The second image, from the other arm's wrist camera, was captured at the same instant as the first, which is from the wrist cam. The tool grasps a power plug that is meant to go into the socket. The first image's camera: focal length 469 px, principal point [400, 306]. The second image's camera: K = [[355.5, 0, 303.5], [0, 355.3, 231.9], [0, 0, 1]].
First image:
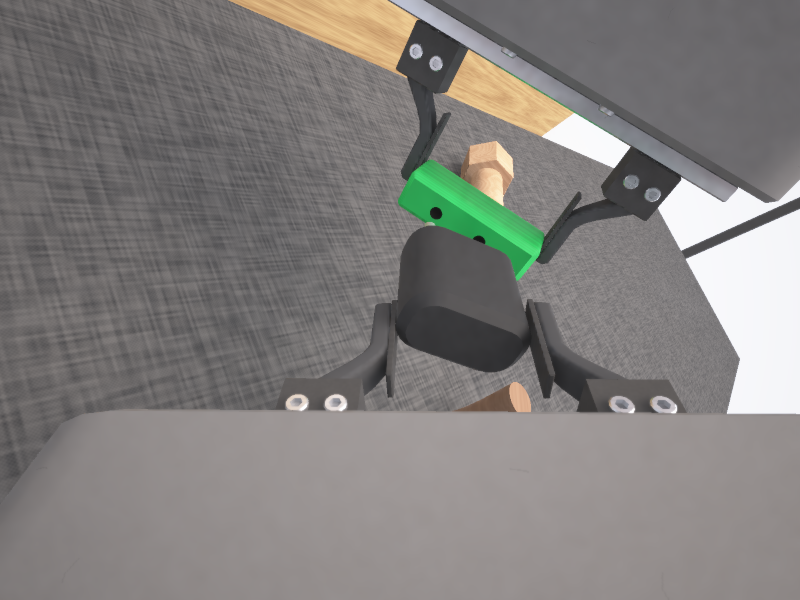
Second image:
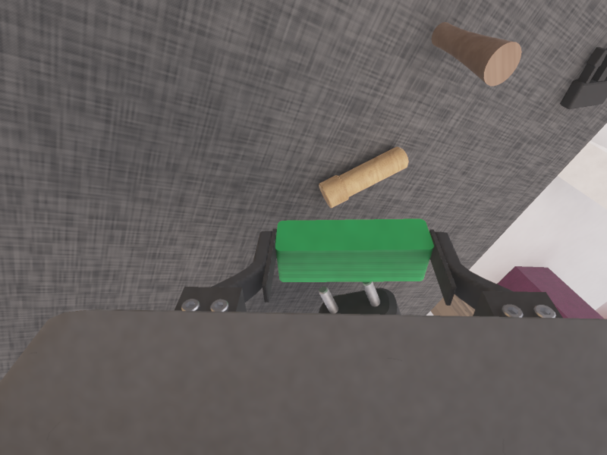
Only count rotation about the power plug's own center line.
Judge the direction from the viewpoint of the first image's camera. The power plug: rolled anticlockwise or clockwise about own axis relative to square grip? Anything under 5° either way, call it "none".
clockwise
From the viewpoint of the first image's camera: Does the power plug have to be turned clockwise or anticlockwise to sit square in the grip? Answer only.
anticlockwise
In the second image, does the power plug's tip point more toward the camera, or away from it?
toward
